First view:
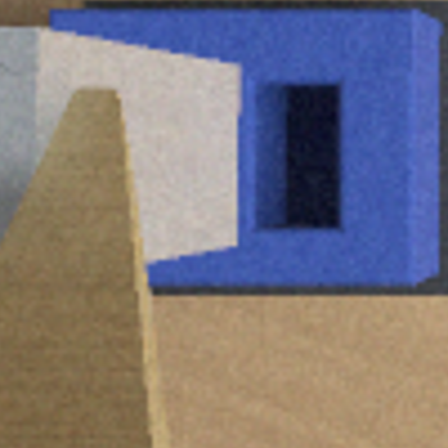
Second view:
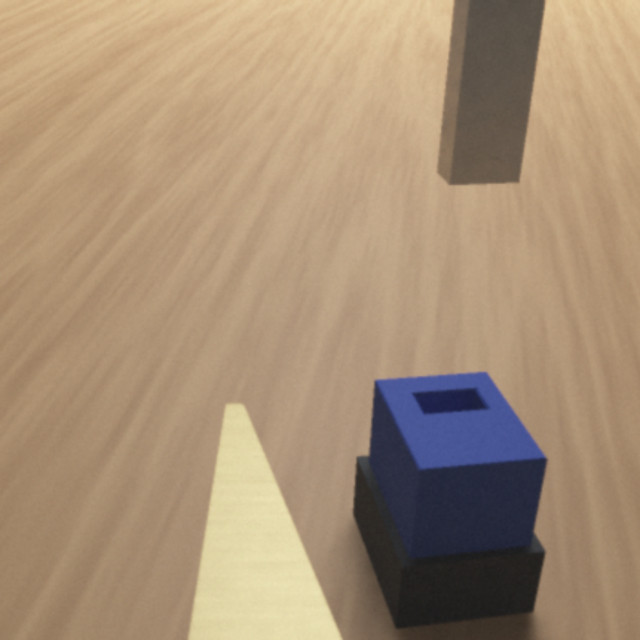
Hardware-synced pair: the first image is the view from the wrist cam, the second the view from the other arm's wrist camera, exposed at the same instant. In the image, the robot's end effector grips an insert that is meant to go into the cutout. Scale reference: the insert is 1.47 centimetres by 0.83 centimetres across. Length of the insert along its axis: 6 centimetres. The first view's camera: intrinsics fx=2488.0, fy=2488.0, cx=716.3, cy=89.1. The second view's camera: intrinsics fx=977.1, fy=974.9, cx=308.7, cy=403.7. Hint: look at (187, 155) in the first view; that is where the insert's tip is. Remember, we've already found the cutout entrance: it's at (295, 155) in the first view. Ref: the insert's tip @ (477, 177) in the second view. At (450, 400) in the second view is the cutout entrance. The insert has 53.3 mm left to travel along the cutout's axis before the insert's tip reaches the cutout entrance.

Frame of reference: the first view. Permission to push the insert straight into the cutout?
Yes. It's lined up and straight, so guide it straight in.

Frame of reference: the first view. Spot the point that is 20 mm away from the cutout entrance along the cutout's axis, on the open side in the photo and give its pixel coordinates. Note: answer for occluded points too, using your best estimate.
(259, 155)

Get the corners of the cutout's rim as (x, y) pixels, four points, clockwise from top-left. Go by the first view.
(253, 81), (337, 81), (337, 229), (252, 229)

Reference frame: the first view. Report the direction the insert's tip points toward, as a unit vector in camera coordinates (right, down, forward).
[0.00, 0.03, 1.00]

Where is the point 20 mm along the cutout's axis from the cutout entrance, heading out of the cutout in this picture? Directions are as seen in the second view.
(460, 323)

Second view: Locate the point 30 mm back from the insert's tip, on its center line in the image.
(496, 21)

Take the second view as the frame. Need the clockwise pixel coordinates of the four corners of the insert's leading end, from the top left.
(436, 172), (504, 169), (519, 182), (449, 185)

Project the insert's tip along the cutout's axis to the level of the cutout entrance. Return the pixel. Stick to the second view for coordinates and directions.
(450, 400)

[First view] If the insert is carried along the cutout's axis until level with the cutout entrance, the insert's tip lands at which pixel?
(297, 154)
